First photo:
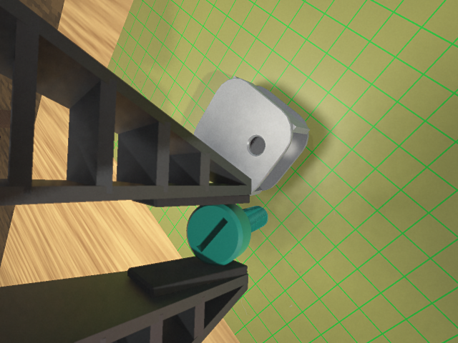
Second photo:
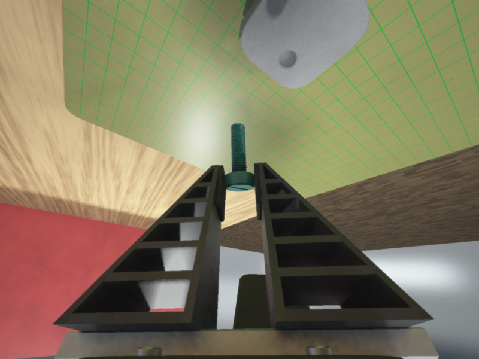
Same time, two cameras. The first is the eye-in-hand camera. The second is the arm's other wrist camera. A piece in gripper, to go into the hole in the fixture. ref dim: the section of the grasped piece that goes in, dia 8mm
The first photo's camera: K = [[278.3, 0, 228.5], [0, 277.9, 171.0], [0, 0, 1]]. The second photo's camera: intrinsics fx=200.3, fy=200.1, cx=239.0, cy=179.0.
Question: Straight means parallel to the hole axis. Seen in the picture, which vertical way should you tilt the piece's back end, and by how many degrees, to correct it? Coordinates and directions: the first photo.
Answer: Down, 3°
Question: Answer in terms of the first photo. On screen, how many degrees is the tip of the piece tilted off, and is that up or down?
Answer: 3°, down
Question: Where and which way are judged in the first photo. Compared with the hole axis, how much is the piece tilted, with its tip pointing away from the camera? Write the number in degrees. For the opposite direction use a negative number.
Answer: 12
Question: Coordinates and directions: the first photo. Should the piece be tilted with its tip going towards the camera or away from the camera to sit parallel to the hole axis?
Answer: Towards
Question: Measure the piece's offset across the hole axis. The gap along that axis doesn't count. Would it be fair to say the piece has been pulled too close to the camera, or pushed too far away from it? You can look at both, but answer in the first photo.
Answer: pulled
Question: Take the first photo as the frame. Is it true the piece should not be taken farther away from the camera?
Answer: No
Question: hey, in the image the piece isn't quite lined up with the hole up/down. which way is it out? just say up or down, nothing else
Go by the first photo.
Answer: down
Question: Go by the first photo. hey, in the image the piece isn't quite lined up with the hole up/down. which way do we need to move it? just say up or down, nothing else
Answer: up
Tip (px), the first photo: [257, 216]
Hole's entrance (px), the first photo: [255, 145]
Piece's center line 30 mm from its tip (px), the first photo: [221, 230]
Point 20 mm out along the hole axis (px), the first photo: [231, 144]
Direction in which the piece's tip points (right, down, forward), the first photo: [0.40, 0.03, 0.91]
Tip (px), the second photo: [237, 126]
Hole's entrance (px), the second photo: [288, 59]
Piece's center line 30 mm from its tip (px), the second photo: [239, 178]
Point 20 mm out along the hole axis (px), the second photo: [289, 84]
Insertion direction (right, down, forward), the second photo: [0.07, -0.88, 0.47]
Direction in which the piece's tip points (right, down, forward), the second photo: [-0.03, -0.96, 0.29]
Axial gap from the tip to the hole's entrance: 30.3 mm
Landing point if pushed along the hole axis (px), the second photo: [241, 89]
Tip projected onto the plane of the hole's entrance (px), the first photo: [291, 203]
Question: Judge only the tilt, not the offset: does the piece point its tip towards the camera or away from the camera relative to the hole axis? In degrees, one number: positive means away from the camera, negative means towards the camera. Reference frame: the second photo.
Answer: -12
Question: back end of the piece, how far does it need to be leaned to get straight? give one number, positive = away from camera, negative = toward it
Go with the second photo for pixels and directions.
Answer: -12°
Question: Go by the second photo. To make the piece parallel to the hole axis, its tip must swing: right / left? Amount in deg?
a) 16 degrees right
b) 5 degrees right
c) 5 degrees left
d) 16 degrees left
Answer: b
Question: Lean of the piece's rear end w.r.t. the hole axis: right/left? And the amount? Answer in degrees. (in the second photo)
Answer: Right, 5 degrees
